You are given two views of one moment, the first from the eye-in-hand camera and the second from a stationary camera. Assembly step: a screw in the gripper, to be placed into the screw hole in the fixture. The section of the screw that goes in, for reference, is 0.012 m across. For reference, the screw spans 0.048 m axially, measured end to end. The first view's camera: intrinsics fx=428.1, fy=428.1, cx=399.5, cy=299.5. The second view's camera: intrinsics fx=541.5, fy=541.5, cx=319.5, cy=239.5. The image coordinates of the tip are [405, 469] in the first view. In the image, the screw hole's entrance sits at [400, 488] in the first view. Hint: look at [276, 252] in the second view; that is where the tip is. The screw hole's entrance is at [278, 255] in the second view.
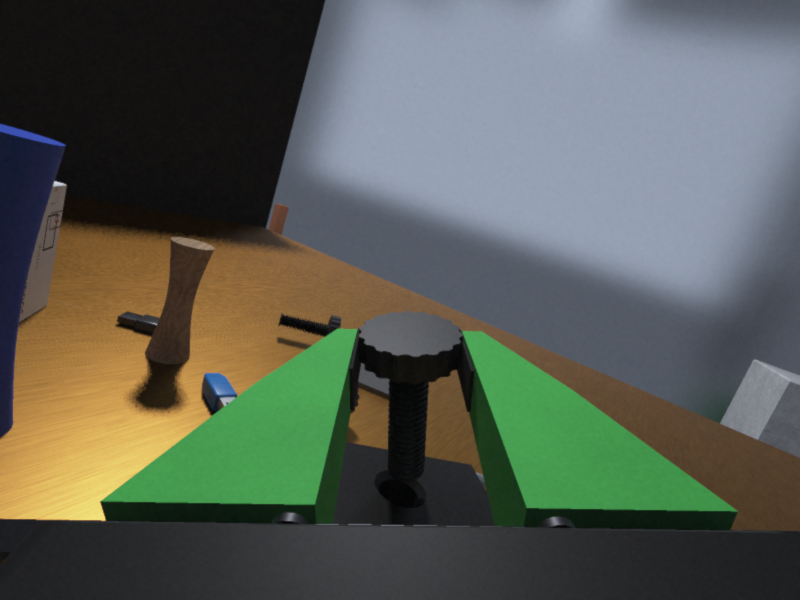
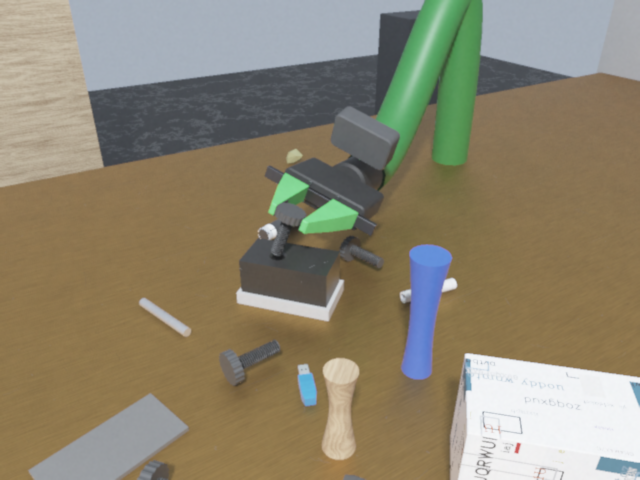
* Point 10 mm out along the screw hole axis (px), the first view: [410, 460]
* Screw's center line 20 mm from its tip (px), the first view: [407, 416]
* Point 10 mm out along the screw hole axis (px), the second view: [277, 247]
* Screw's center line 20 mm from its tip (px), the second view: [282, 235]
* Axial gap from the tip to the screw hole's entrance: 5 mm
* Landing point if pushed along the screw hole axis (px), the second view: [276, 256]
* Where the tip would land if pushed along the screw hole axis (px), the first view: [400, 482]

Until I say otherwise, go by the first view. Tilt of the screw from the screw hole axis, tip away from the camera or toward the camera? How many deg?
13° away

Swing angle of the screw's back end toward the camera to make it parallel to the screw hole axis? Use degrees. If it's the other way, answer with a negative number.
-13

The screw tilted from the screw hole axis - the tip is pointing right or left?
Right

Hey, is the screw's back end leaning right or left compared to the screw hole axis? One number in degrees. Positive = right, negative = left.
-14

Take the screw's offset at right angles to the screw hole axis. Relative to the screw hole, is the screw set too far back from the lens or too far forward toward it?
Too far back from the lens, 3 mm.

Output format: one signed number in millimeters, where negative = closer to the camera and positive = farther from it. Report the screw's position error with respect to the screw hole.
3
